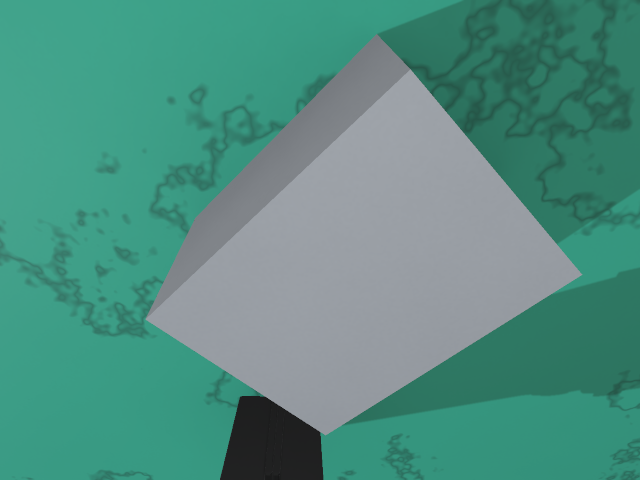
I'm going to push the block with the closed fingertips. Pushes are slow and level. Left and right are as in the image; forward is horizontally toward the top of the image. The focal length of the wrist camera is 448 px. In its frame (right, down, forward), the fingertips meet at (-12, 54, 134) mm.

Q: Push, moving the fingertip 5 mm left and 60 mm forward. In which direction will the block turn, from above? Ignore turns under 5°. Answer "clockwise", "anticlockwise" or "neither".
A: clockwise
